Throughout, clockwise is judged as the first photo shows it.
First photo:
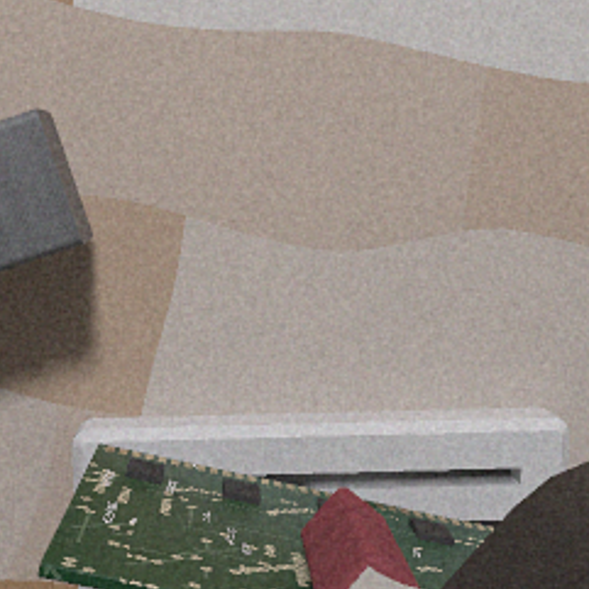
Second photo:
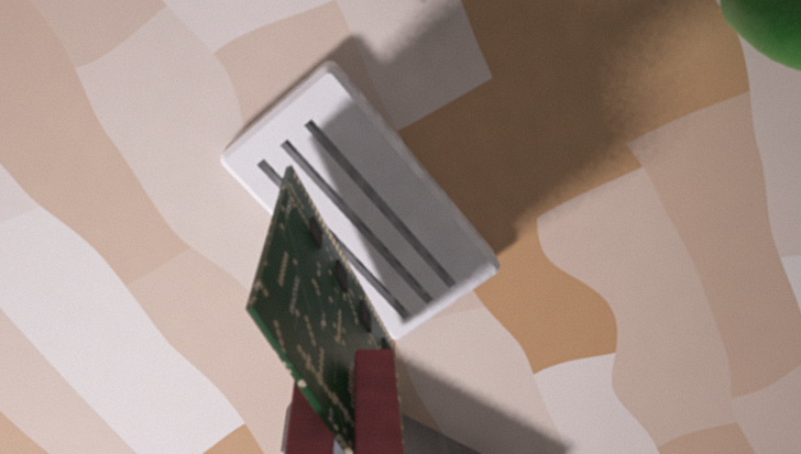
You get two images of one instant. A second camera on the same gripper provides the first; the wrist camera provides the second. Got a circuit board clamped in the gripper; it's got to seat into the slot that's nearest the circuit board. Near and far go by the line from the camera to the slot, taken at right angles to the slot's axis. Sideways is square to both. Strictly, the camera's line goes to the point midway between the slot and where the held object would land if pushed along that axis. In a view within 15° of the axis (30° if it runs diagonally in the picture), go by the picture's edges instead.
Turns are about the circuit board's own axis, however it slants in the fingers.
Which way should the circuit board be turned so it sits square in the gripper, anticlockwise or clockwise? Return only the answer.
clockwise
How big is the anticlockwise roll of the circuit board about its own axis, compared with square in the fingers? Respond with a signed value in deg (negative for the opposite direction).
27
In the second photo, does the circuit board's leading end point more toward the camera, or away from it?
away
